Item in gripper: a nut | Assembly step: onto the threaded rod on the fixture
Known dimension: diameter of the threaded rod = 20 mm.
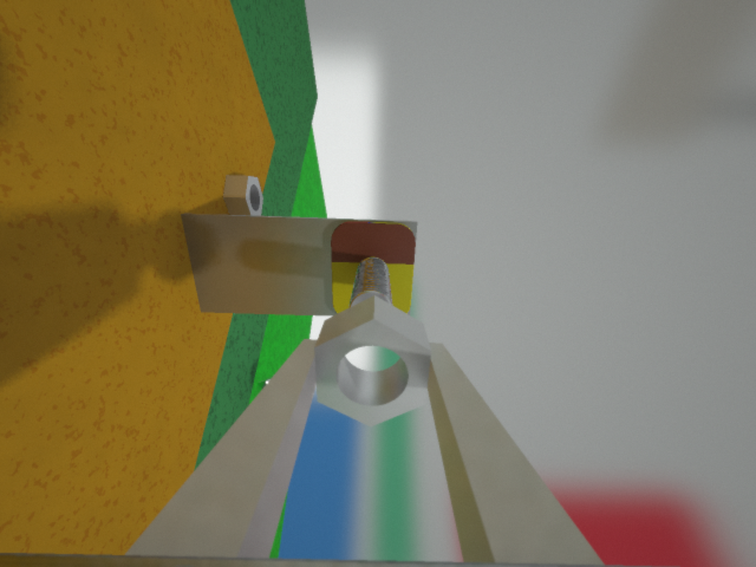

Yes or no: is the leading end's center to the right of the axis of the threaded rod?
Yes
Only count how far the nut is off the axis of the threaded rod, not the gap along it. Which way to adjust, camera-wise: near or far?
Far.
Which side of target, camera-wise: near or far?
Near.
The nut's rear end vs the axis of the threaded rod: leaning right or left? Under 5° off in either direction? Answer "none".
none
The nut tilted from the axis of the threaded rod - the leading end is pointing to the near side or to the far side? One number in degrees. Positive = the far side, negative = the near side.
0
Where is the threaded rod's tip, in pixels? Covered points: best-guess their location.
(370, 311)
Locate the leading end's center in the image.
(373, 345)
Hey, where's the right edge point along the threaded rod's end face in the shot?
(391, 312)
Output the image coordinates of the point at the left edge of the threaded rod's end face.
(350, 311)
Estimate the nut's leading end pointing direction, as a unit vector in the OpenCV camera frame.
[0.00, -0.37, 0.93]
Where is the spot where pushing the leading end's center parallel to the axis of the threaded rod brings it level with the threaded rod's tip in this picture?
(374, 307)
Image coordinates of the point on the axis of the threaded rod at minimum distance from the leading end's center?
(368, 350)
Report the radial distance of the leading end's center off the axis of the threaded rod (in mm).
2 mm
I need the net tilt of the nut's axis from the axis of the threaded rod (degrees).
0°
